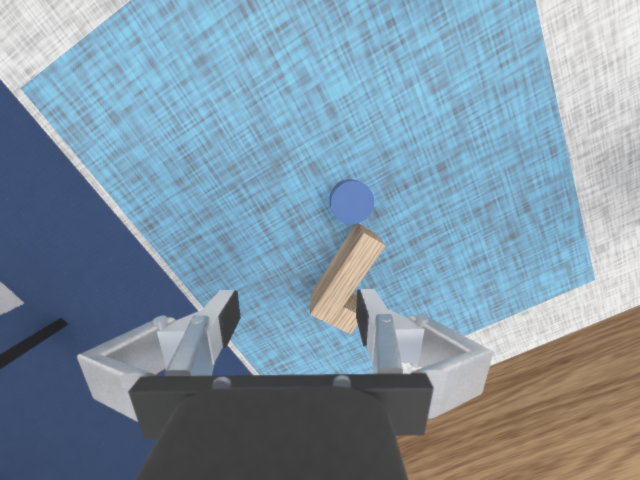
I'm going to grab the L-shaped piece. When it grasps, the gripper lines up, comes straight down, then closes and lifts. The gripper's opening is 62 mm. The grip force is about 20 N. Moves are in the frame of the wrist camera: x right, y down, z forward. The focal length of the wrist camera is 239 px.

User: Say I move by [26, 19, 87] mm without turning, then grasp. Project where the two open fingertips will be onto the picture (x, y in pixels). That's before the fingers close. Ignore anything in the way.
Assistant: [300, 299] and [370, 298]

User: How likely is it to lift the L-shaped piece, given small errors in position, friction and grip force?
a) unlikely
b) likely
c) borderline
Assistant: b
